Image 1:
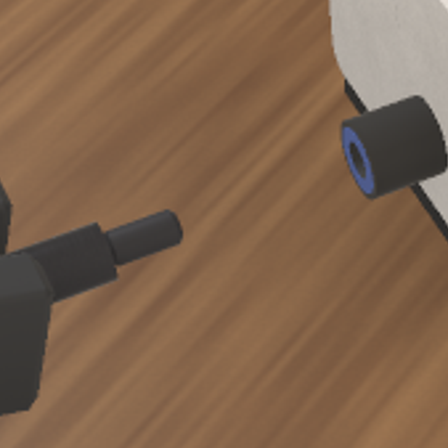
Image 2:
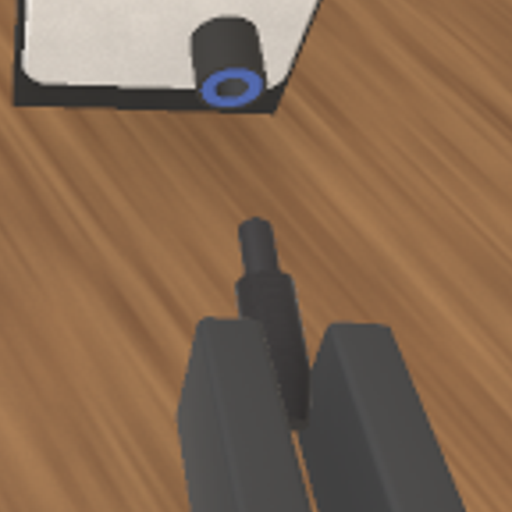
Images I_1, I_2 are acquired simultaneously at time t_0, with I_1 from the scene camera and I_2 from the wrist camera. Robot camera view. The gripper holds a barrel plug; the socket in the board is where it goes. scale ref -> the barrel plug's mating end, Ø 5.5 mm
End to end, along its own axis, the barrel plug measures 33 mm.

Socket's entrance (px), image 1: (357, 160)
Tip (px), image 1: (178, 224)
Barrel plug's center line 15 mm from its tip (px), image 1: (79, 260)
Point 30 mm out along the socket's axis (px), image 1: (170, 228)
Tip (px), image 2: (254, 223)
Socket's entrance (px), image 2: (231, 88)
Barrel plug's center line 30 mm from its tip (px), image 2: (283, 403)
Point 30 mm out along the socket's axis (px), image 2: (254, 230)
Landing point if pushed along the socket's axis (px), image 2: (231, 87)
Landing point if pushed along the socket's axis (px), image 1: (357, 159)
